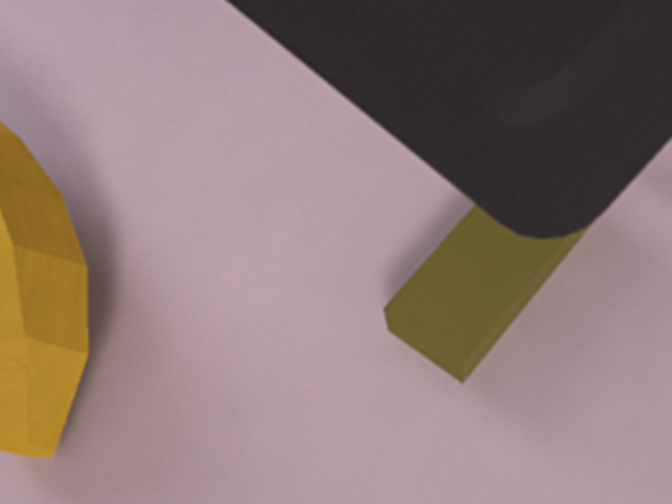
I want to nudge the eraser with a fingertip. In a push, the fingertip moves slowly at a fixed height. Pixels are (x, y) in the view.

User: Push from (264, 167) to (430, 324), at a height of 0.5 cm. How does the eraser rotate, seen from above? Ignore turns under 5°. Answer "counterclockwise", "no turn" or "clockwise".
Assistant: counterclockwise
